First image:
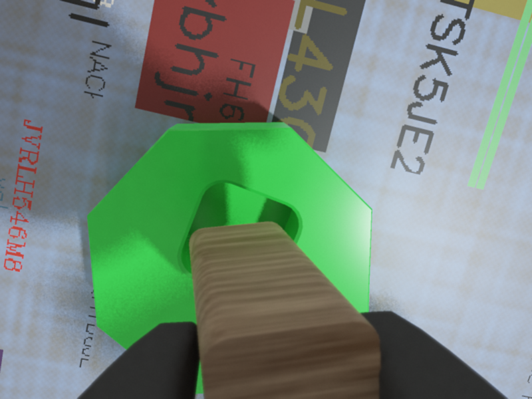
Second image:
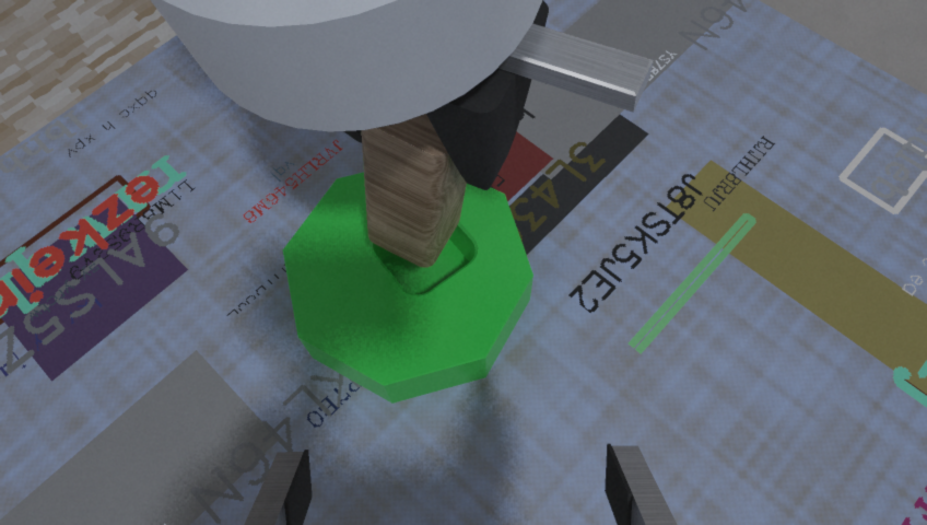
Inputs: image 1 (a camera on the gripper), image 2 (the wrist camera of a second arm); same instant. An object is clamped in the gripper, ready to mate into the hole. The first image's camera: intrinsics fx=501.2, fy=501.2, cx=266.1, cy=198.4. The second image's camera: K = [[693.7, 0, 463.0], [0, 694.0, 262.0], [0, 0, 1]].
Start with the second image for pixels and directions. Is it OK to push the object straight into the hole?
Not yet. Tilt the object's rear end 7° left and 2° away from the camera, pivoting on its tip. Turn it 25° clockwise, as seen from its rear end. Then slide it straight in.
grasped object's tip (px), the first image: (239, 270)
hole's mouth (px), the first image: (240, 241)
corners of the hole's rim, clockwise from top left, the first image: (210, 176), (306, 213), (268, 302), (174, 269)
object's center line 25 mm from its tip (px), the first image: (253, 304)
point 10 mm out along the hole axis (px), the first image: (240, 252)
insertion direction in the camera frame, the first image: [-0.06, -0.21, 0.97]
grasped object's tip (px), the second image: (414, 226)
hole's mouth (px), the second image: (423, 245)
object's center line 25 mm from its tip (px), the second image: (417, 187)
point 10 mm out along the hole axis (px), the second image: (421, 232)
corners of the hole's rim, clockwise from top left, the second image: (365, 240), (432, 195), (482, 251), (414, 300)
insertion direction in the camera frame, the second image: [0.03, 0.44, 0.90]
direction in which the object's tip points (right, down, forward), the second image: [-0.09, 0.42, 0.90]
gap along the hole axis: 18.3 mm
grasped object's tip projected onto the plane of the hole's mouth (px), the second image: (419, 250)
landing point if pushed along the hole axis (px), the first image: (238, 249)
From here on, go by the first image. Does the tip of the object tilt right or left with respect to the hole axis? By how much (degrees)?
7° left
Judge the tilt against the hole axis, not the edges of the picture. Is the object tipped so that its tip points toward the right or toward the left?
Its tip points toward the left.
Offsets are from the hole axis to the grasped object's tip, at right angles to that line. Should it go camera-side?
Yes.
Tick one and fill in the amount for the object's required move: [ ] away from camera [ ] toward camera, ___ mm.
Toward camera, 2.4 mm
